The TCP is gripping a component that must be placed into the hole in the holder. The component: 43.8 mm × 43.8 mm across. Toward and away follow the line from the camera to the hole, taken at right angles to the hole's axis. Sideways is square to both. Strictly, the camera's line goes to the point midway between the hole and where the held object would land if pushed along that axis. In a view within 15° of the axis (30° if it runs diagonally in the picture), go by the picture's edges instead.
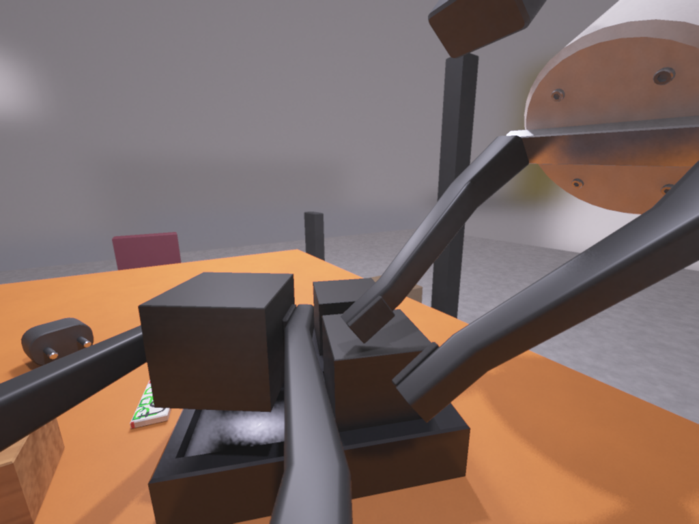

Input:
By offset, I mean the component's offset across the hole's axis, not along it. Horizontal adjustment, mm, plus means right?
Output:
2 mm
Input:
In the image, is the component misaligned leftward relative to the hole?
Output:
Yes
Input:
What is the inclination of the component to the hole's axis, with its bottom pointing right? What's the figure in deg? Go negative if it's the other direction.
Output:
-1
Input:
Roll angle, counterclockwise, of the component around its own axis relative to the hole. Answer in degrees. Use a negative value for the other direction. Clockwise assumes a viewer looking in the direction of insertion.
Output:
-14
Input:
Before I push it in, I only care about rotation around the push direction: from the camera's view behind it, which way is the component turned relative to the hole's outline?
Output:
Clockwise
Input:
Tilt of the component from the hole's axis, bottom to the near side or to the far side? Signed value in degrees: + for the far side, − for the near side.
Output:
0
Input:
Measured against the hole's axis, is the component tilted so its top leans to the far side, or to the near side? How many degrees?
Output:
0°
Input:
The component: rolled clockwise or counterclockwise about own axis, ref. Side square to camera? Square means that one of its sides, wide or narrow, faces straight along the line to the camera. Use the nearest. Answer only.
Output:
Clockwise
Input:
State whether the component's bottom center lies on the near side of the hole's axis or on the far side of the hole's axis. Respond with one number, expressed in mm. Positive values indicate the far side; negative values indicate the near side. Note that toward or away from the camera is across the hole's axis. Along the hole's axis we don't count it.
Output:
-3
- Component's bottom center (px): (236,375)
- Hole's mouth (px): (244,409)
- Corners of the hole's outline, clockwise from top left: (205,385), (292,374), (294,439), (175,458)
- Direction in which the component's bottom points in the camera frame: [-0.01, 0.97, 0.23]
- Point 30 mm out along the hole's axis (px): (238,350)
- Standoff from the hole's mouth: 20 mm
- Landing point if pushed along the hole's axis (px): (240,414)
